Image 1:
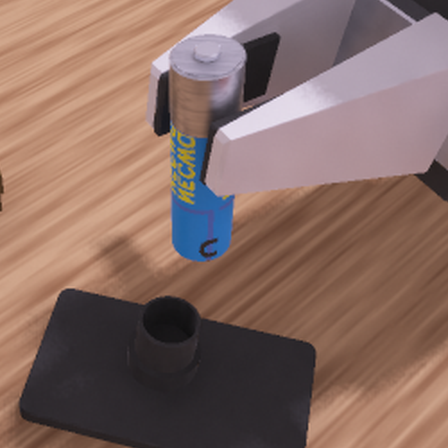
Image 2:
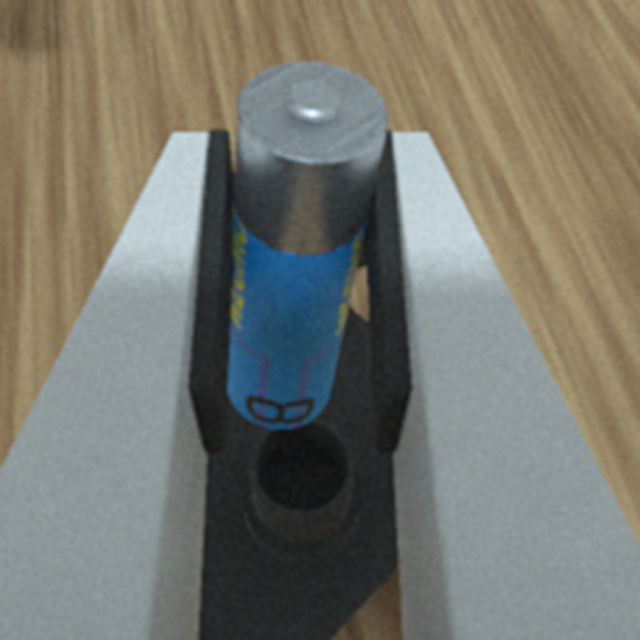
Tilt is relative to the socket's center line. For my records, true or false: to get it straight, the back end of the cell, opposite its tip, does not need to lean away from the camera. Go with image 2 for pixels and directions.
True

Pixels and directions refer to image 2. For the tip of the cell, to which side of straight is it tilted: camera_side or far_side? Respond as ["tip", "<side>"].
["tip", "camera_side"]

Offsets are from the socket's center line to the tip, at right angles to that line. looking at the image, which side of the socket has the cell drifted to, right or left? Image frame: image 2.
left

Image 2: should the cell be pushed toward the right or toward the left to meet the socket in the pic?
toward the right

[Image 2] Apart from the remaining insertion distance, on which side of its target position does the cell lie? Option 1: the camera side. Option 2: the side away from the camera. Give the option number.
1

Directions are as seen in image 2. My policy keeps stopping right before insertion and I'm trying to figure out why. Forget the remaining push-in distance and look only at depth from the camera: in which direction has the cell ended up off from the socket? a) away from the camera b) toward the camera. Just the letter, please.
b

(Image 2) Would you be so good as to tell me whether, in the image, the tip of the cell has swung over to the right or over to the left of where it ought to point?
It has swung 5° over to the left.
